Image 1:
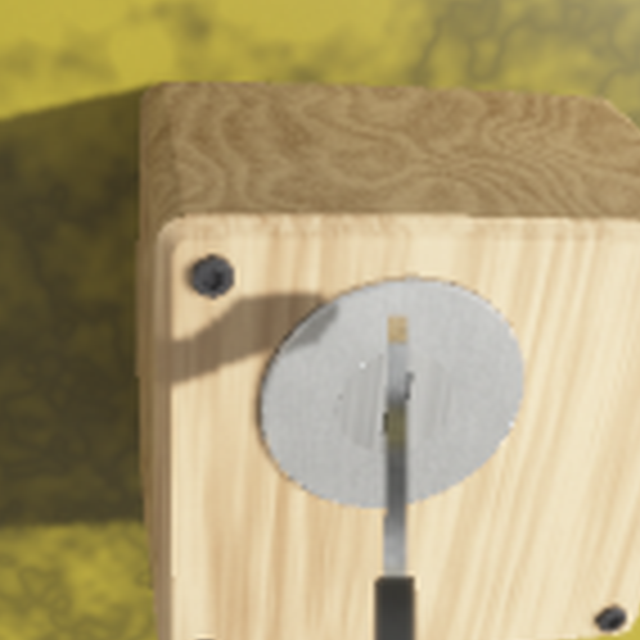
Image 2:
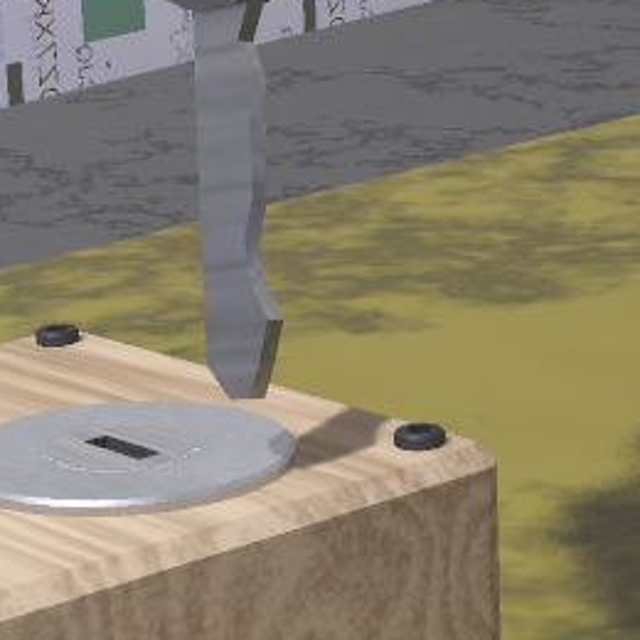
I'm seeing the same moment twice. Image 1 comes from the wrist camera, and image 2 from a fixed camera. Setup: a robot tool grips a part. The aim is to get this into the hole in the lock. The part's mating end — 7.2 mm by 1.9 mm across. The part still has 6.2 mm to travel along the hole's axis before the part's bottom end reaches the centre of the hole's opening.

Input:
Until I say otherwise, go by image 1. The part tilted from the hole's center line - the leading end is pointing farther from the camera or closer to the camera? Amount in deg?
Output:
Closer, 7°

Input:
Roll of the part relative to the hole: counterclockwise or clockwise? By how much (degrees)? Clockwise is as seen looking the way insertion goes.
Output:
Counterclockwise, 8°

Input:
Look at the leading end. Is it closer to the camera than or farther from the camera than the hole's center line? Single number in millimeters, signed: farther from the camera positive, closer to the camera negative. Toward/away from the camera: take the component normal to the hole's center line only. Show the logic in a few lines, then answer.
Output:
Image 1: leading end at (397, 323), hole at (396, 403)
Image 2: leading end at (247, 399), hole at (122, 447)
Let g be the gap along the axis, d the offset away from image 1's camera, and s the offset to the right in image 1
s ≈ 3.3 mm
In image 1 it looks -7.1 mm out along the axis: 0.6 g + 0.8 d - 0.02 s = -7.1
In image 2 it looks 3.3 mm out along the axis: 0.96 g + 0.13 d - 0.26 s = 3.3
Solving: g = 6.1 mm, d = -13.4 mm
Answer: -13.4

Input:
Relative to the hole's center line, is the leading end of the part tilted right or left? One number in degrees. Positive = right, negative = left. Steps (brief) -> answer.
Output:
Leading end at (397, 323)
30 mm back along its center line: (395, 583)
If it were straight, that would be at (487, 522)
The difference has a component of 110.0 px left
At about 12.8 px/mm, that's 110.0 / 12.8 = 8.6 mm
Its rear end leans asin(8.6 / 30) = 17° that way, so its leading end points right
Answer: 17
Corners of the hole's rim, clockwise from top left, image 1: (389, 372), (412, 372), (403, 432), (381, 433)
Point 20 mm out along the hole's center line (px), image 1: (445, 522)
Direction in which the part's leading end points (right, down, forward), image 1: [0.01, -0.76, 0.66]
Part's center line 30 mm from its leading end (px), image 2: (232, 33)
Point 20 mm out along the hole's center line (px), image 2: (107, 218)
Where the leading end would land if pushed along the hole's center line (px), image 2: (251, 471)
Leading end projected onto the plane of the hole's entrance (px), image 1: (383, 293)
